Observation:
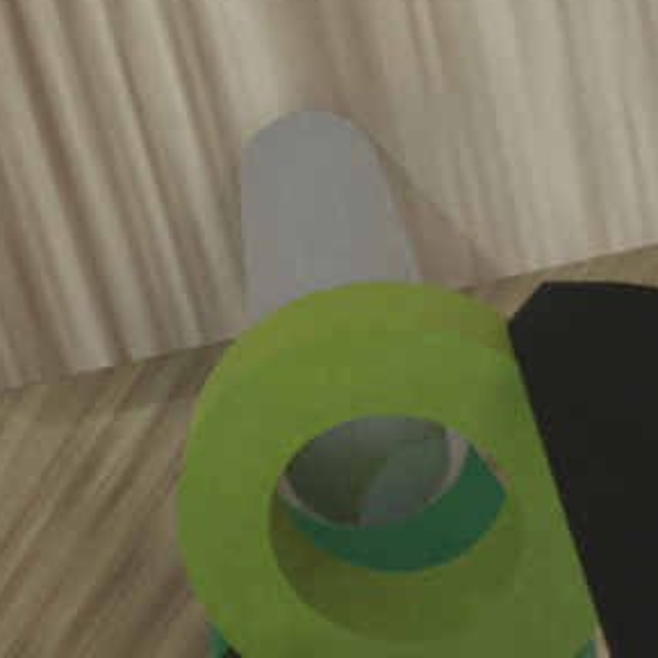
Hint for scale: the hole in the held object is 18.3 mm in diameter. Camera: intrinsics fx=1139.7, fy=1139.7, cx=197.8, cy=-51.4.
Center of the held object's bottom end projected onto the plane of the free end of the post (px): (382, 438)
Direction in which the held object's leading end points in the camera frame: [0.12, -0.17, 0.98]
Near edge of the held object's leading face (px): (351, 280)
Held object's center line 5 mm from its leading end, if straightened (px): (400, 515)
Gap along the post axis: 3.5 mm
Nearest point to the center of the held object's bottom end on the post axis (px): (372, 486)
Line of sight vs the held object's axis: 34°
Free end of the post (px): (366, 456)
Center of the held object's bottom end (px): (389, 468)
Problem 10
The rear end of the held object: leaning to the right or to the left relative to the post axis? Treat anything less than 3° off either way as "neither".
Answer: Left
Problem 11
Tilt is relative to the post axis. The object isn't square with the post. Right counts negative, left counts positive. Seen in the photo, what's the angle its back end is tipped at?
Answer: 5°
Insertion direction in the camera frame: [0.00, -0.25, 0.97]
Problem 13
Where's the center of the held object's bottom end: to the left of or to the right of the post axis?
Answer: Right
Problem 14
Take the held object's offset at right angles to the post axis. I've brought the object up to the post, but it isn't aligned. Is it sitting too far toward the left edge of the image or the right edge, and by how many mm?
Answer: The right edge, 1.6 mm
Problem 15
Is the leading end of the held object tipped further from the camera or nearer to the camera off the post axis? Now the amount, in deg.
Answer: Further, 6°
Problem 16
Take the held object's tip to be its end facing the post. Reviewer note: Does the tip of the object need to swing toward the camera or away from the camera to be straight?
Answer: The tip needs to swing 6° toward the camera.
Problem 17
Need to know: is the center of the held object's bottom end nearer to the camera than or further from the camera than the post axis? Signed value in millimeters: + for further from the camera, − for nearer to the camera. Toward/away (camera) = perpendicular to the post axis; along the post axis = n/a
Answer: -1.4
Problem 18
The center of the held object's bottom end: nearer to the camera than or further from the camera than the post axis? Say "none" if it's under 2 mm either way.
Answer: none
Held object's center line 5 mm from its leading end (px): (393, 510)
